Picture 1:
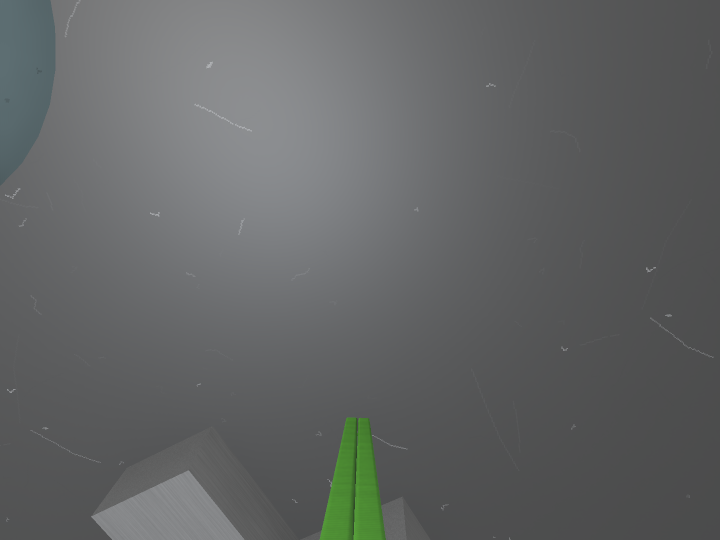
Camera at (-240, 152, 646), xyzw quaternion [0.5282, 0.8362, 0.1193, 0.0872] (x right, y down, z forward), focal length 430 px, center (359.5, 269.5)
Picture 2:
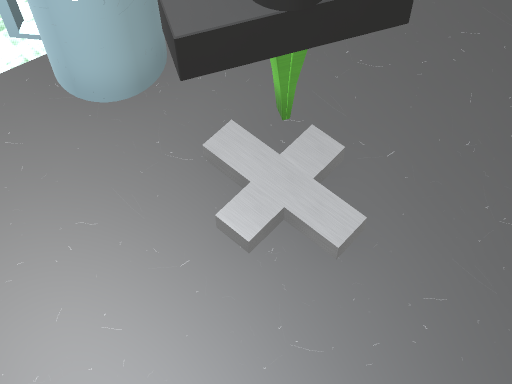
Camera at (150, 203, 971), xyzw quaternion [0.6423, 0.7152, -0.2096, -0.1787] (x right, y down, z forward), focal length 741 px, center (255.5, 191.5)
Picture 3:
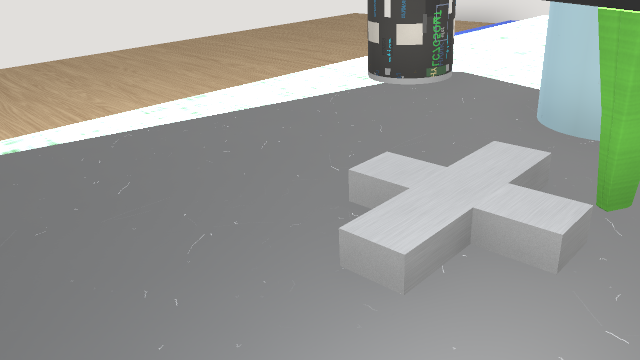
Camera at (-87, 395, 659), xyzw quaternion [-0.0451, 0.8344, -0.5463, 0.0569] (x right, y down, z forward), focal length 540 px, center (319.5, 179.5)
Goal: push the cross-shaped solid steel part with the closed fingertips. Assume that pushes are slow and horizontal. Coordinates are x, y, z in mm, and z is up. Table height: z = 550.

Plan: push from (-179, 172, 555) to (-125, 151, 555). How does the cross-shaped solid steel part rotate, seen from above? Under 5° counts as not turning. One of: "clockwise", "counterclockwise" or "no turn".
counterclockwise
